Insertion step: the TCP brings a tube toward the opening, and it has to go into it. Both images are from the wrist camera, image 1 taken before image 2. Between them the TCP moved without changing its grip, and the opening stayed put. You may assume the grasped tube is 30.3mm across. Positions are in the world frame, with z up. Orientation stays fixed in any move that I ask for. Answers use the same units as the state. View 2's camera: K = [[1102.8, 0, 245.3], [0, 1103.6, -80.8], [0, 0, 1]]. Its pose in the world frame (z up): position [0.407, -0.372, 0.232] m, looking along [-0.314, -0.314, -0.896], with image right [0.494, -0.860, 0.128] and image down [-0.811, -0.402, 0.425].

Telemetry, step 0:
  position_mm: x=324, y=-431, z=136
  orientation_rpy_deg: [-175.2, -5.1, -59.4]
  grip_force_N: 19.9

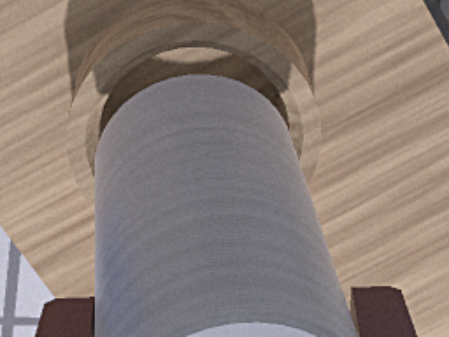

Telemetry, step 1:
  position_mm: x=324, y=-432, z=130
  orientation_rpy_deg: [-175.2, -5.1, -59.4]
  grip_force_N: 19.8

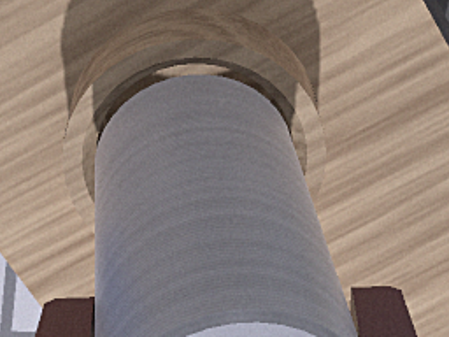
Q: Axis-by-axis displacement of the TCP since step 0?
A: x=0, y=-1, z=-6
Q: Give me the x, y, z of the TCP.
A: x=324, y=-432, z=130
